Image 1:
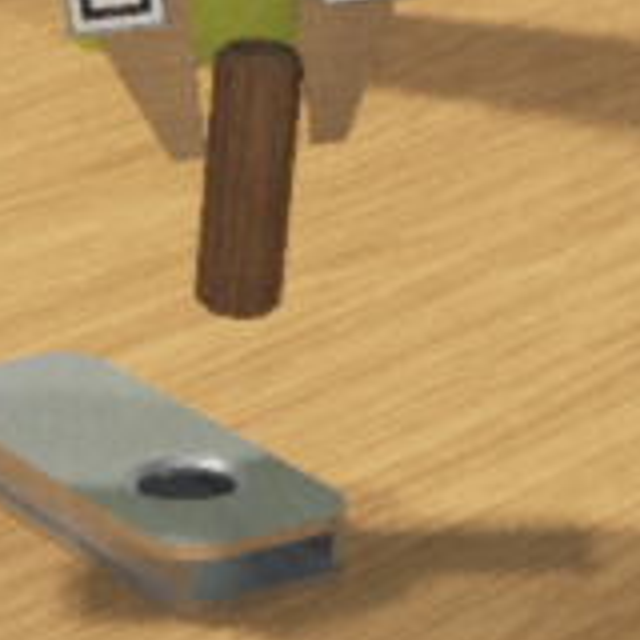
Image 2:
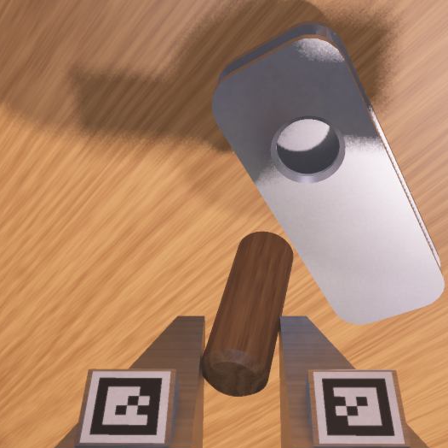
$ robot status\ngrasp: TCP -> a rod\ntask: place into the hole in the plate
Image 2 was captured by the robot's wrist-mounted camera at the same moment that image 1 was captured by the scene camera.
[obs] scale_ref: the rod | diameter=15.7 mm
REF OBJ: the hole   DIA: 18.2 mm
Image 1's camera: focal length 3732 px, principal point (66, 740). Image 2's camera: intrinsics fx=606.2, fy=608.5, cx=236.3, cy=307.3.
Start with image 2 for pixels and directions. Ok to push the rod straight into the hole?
Not yet. Tilt the rod's back end 5.2 deg right, pivoting on its tip. Shift the rod 9.3 mm right and 17.0 mm towards the camera. Then push it straight in.
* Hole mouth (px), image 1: (186, 478)
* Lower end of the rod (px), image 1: (236, 308)
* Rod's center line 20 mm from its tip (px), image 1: (246, 200)
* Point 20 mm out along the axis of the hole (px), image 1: (184, 370)
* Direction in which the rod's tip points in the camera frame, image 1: [-0.06, 0.90, 0.44]
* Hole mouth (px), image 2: (307, 151)
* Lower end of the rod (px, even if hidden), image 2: (266, 250)
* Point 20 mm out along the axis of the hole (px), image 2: (306, 189)
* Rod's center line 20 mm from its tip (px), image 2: (253, 298)
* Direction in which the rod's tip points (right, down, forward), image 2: [0.20, -0.67, 0.72]
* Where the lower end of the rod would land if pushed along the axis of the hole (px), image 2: (272, 199)
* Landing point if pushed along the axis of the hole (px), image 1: (237, 443)
